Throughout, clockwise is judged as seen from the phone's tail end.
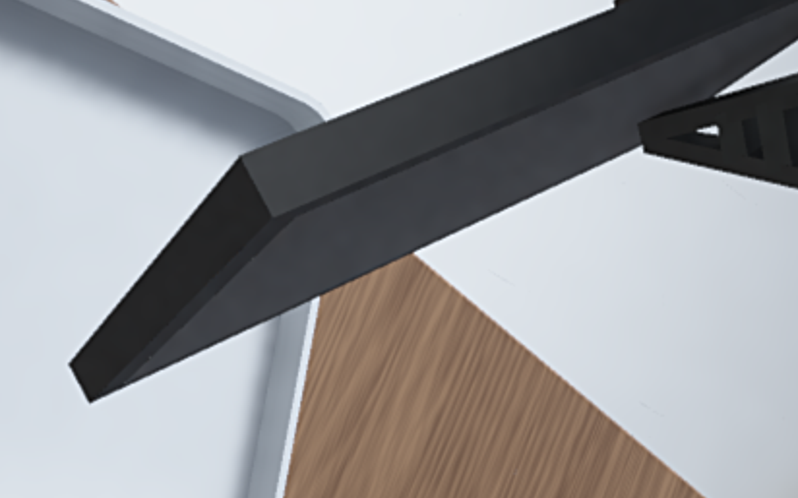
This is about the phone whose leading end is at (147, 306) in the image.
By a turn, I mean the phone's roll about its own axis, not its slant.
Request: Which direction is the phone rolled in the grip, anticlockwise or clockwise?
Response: clockwise
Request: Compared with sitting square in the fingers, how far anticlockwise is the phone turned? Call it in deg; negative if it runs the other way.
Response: -20
